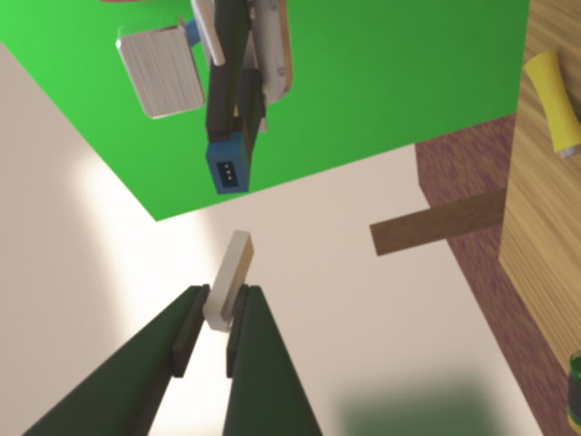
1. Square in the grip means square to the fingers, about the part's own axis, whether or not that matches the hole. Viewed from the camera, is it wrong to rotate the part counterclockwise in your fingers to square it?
Yes

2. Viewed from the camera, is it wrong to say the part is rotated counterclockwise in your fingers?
No

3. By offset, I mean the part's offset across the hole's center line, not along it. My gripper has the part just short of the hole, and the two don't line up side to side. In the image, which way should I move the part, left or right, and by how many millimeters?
Left, 8 mm

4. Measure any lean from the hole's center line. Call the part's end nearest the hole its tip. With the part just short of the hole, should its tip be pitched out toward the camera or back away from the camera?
Back away from the camera

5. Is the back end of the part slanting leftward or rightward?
It slants leftward.

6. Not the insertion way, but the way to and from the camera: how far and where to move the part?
11 mm closer to the camera

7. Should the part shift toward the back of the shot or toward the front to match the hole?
Toward the front

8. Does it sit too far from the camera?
Yes.
